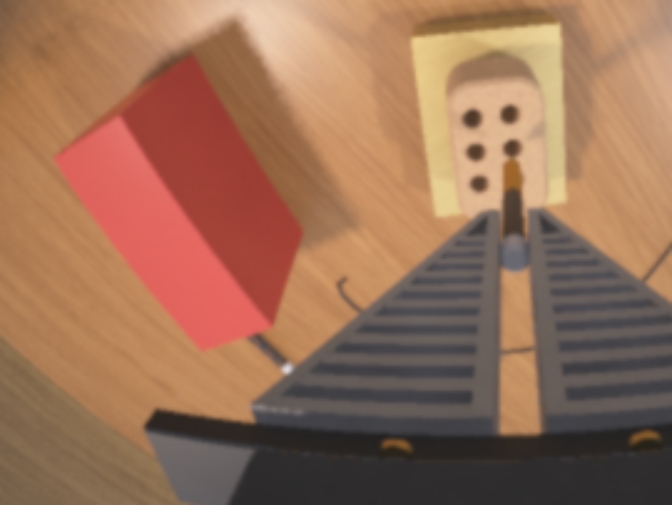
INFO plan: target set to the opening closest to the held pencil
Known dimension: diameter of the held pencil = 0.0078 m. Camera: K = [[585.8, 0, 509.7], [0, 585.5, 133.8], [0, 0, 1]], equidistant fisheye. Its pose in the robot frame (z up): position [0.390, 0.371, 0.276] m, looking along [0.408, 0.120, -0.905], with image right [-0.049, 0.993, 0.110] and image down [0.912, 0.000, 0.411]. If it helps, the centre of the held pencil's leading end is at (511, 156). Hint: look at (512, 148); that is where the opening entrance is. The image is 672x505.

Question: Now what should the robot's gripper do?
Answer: Tilt the held pencil's rear end 3.5° to the right and 10.9° further from the camera, pivoting on its leading end. Move the held pencil 1 mm to the right and 2 mm further from the camera. Then slide it straight in.
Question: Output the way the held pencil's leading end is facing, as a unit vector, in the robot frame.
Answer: [0.17, 0.11, -0.98]
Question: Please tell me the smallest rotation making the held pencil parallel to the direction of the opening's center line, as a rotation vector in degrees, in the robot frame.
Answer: [-6, 10, 0]
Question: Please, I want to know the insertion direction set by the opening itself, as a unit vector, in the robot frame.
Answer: [0.00, 0.00, -1.00]
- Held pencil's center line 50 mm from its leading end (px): (512, 200)
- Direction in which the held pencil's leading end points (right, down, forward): [-0.01, -0.25, 0.97]
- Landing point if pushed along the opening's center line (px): (508, 144)
